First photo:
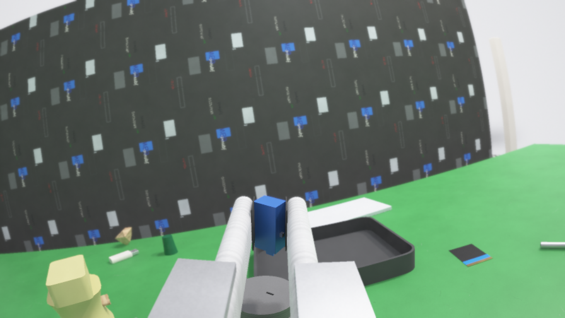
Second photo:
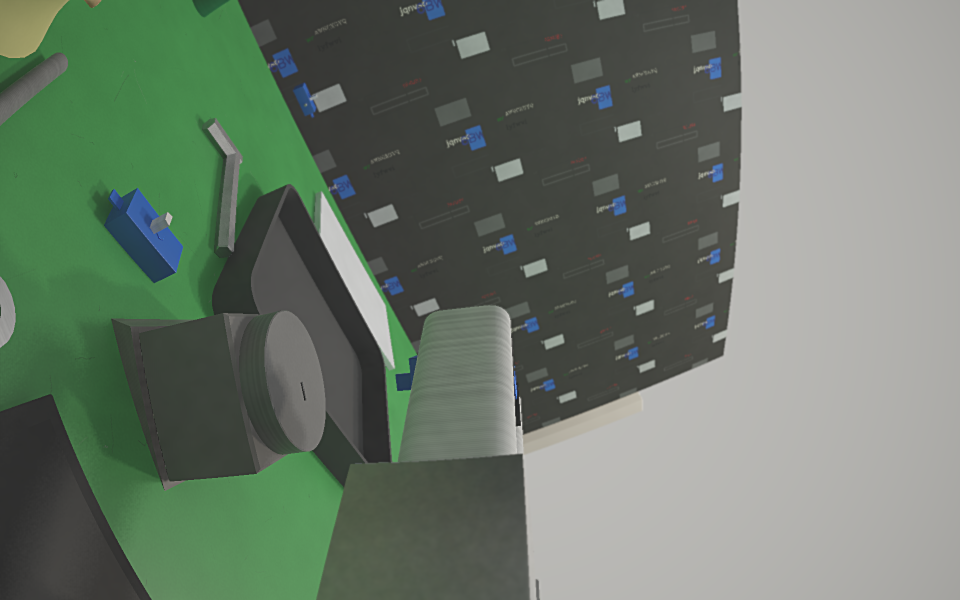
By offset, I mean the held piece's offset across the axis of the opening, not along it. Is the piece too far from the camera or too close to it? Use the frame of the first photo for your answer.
Too close to the camera, by 1.7 mm.
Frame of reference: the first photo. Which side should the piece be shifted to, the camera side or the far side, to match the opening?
The far side, 1.7 mm.
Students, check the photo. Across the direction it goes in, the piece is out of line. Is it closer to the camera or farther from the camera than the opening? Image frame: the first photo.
Closer
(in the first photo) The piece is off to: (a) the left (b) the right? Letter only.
b
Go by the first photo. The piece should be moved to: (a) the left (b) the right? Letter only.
a
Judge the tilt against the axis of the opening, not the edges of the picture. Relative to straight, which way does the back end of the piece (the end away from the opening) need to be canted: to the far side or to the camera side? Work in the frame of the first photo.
Far side
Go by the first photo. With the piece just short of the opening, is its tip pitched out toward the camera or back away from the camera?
Back away from the camera
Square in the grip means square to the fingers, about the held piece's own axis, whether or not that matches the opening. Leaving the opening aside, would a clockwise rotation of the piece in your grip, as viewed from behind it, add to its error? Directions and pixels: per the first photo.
Yes
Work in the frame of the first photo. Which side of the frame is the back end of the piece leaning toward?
Right
